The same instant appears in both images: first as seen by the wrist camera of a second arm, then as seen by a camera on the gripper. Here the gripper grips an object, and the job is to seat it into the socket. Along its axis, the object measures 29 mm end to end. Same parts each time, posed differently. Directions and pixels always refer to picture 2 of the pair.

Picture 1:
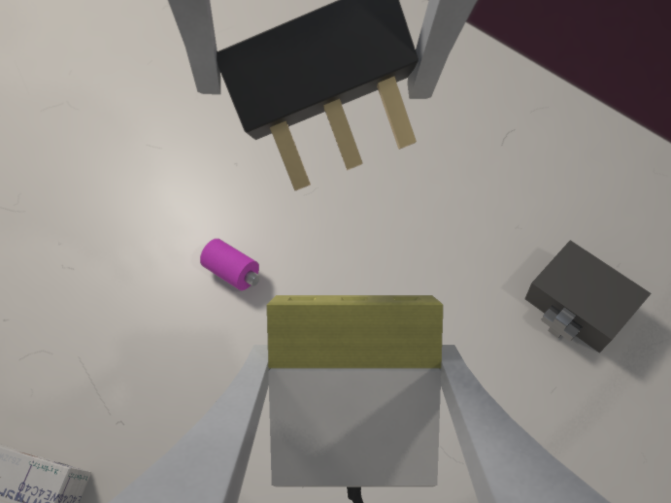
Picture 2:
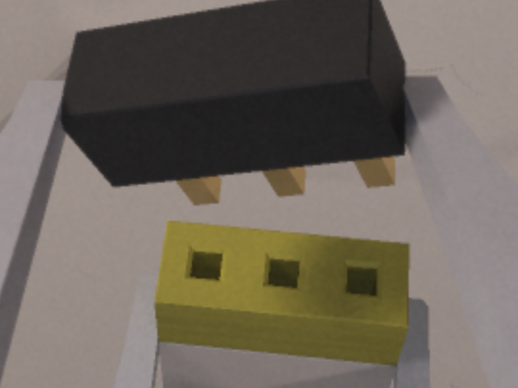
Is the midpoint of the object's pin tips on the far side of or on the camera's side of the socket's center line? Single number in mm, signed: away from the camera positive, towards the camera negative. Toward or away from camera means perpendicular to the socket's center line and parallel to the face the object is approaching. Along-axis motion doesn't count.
-2

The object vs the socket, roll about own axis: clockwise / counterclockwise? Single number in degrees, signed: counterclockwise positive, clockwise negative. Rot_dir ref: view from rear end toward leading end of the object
0

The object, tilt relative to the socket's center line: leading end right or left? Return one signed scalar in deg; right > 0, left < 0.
21

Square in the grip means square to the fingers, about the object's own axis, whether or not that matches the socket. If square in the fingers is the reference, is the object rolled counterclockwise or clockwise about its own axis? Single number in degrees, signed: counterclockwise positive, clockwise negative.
-7

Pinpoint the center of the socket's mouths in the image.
[284, 270]

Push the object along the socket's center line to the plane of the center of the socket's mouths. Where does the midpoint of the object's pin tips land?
[282, 284]

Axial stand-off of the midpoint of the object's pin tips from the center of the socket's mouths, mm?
29 mm

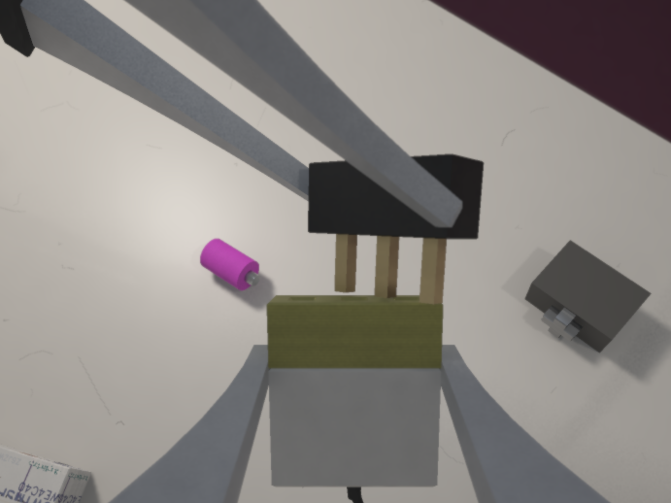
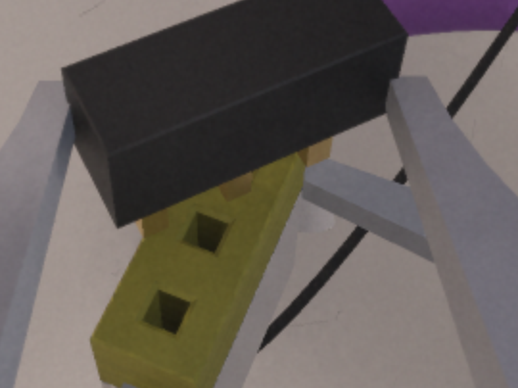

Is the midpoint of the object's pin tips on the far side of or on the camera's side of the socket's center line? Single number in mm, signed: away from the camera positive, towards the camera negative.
6

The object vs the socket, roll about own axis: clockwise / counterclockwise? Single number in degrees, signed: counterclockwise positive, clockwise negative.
-40

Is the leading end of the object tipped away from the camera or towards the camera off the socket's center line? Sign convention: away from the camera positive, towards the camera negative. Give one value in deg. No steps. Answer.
-2

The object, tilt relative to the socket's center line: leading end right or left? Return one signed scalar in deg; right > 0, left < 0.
-1

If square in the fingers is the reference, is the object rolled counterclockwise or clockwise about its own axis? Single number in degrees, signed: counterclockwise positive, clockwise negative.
26

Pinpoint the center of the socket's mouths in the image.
[205, 229]

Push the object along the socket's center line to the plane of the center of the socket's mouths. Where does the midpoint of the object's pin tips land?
[232, 188]

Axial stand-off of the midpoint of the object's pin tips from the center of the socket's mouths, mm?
1 mm

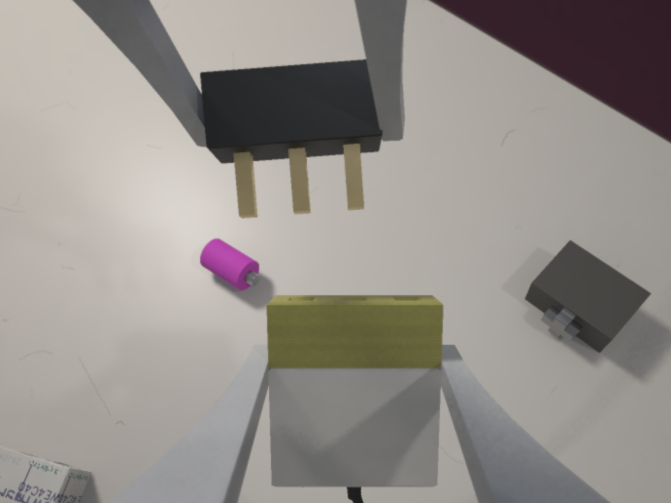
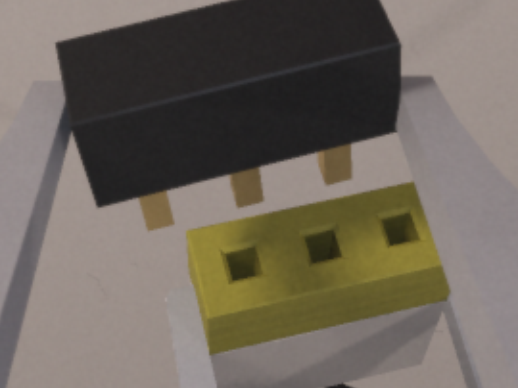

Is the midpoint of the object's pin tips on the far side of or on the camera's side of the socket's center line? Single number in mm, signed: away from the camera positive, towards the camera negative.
-4

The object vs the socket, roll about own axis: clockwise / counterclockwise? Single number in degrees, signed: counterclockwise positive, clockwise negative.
0

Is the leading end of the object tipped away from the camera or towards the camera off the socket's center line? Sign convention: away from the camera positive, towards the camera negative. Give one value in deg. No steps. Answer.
-6

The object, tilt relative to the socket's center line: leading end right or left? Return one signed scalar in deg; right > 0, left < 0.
7

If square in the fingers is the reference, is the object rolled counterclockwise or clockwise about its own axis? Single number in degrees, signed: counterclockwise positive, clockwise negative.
12

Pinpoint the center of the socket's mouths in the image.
[323, 244]

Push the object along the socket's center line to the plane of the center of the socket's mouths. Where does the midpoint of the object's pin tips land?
[245, 258]

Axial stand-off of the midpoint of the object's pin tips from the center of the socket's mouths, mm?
19 mm

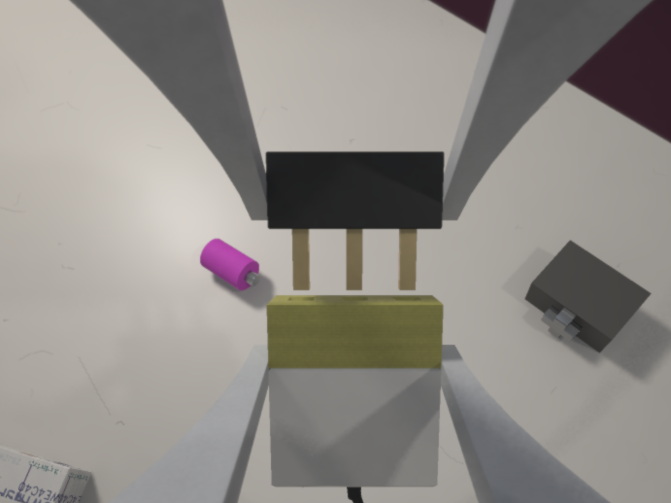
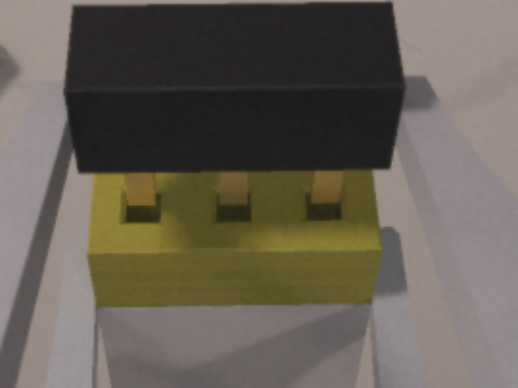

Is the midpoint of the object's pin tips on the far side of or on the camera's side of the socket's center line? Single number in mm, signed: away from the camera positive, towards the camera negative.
0

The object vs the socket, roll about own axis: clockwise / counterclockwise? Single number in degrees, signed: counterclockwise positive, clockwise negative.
0

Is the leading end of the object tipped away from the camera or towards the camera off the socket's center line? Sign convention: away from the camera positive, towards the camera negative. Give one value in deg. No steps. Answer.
0

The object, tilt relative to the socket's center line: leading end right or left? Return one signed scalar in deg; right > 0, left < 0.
0

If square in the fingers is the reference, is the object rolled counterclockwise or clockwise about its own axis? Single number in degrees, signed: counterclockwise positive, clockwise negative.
0

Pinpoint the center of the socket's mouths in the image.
[233, 204]

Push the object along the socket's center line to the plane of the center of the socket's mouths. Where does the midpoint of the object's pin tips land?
[233, 201]

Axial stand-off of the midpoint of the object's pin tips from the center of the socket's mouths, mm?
2 mm
